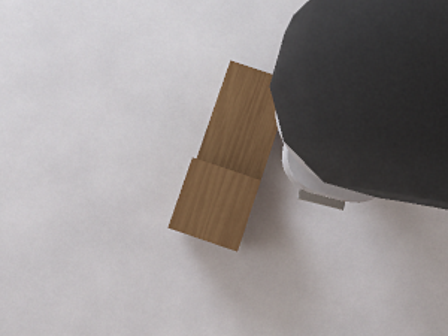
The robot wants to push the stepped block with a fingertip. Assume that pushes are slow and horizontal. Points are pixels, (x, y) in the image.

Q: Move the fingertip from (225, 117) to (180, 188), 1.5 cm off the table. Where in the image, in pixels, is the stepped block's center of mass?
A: (227, 173)

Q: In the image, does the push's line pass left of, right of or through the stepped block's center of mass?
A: Left of it

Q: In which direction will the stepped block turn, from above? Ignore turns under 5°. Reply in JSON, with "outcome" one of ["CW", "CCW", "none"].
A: {"outcome": "CCW"}
